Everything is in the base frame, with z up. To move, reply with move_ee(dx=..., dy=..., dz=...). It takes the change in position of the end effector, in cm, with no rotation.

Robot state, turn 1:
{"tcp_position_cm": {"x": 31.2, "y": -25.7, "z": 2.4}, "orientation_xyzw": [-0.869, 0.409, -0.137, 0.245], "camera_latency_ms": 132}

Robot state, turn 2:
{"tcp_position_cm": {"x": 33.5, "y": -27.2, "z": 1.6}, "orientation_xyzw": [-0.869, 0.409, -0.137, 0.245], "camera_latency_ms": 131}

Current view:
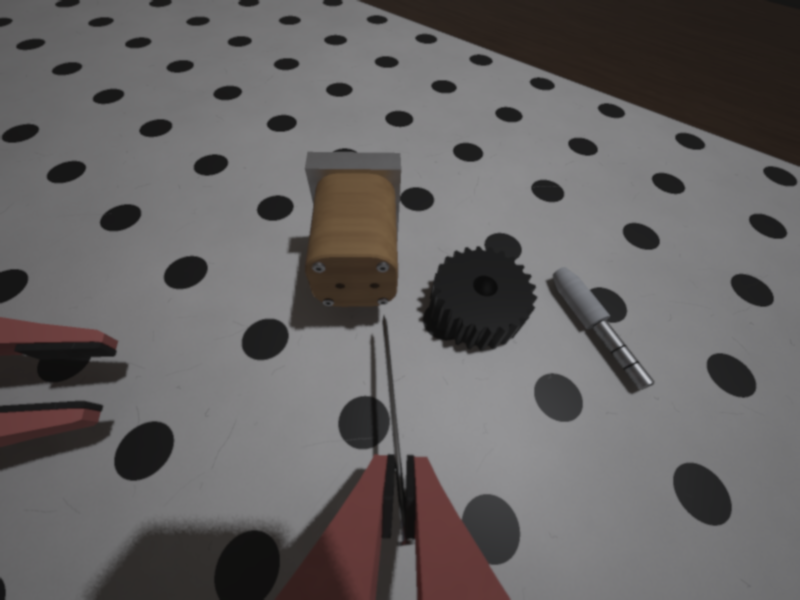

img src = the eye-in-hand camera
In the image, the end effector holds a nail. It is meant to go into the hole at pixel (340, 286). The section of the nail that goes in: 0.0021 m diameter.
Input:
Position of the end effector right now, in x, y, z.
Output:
{"x": 33.5, "y": -27.2, "z": 1.6}

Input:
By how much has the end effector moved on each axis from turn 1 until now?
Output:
{"x": 2.3, "y": -1.5, "z": -0.8}

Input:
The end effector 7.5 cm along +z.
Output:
move_ee(dx=0.0, dy=0.0, dz=7.5)
